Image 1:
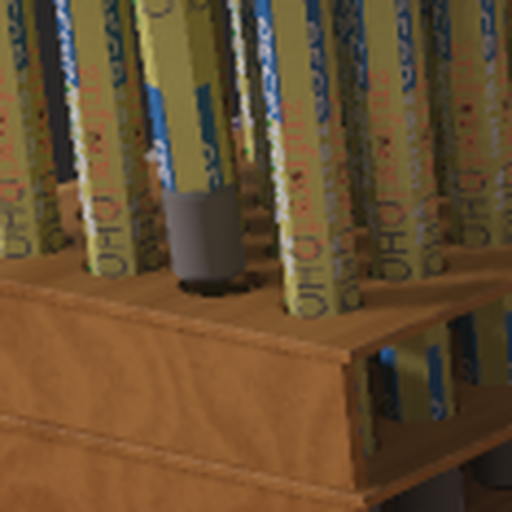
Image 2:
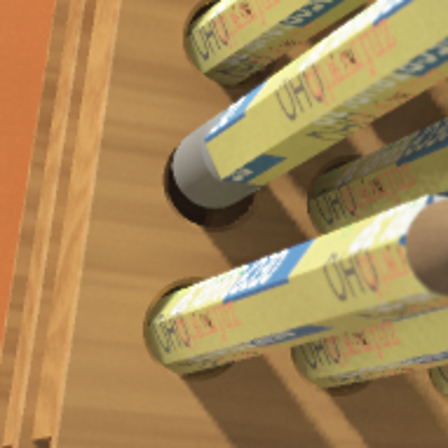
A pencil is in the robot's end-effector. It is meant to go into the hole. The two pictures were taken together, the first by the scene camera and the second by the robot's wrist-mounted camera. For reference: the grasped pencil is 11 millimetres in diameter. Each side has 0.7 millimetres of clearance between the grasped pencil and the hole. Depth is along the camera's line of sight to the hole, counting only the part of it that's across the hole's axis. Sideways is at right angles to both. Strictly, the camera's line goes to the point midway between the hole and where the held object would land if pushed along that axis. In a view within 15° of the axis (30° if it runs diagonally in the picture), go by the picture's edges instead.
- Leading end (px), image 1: (211, 274)
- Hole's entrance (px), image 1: (223, 283)
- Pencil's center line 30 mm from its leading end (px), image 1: (182, 80)
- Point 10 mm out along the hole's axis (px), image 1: (215, 219)
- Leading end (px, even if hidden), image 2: (211, 169)
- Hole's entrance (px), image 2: (214, 181)
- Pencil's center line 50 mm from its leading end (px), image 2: (348, 79)
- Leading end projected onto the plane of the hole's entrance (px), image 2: (208, 171)
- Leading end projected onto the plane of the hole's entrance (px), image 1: (212, 283)
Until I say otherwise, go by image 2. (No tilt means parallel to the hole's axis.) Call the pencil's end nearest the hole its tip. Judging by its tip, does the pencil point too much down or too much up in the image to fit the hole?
down
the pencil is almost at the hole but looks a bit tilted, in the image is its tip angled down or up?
its tip is angled down.
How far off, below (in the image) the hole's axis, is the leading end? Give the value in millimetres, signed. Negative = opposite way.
-2
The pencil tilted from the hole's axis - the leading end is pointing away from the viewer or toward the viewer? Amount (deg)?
Toward, 2°
